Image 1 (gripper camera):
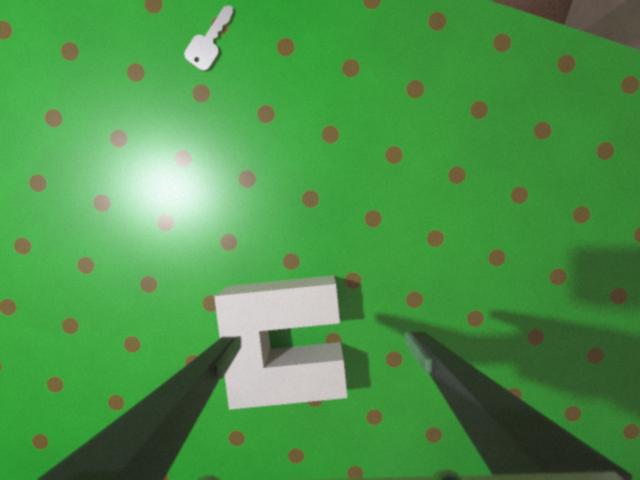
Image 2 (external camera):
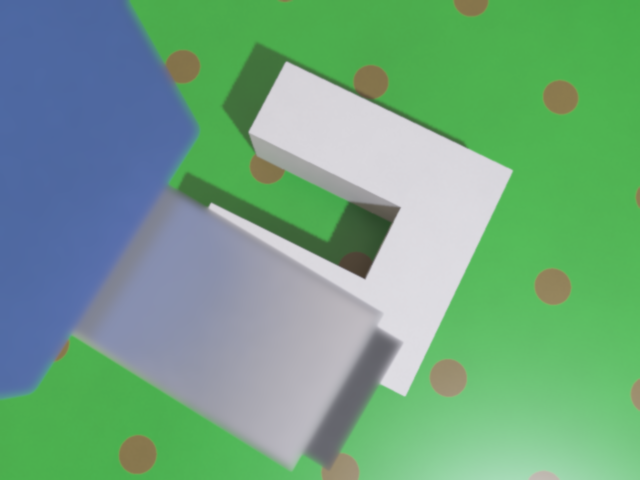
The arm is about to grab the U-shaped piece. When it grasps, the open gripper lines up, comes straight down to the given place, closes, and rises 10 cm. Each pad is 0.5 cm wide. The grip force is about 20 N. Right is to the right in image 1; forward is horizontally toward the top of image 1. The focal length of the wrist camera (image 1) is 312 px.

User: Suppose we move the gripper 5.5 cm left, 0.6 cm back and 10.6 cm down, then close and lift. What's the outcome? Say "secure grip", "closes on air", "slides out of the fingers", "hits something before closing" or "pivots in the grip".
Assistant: hits something before closing
